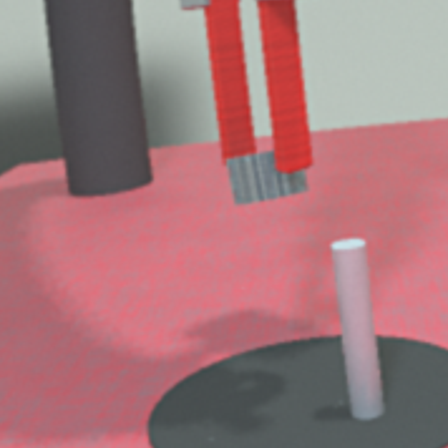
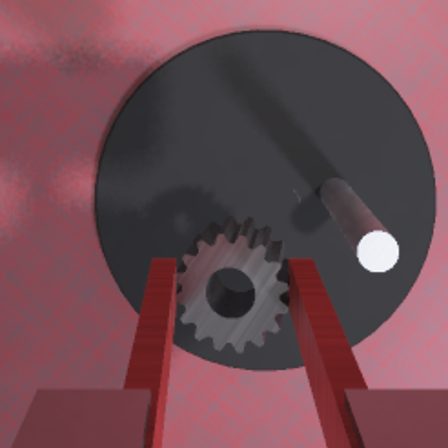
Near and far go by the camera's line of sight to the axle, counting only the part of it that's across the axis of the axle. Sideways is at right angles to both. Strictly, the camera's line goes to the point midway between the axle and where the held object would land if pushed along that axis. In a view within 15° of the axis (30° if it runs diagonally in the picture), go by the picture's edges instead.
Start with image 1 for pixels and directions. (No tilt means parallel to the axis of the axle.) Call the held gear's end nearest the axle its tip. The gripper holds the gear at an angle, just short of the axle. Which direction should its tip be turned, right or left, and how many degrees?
Left, 4 degrees
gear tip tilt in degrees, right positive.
4
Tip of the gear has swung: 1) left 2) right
2
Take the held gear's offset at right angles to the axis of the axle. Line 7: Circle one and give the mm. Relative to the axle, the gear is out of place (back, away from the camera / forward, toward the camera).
Back, away from the camera, 27.1 mm
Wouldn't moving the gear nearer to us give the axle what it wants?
Yes
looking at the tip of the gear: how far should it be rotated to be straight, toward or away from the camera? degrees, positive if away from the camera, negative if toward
+9°
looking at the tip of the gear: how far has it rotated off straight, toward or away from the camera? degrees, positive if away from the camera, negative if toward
-9°
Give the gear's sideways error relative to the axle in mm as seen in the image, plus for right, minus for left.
-21.5 mm
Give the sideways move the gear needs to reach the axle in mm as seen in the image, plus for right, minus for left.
+21.5 mm
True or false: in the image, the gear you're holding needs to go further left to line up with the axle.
False
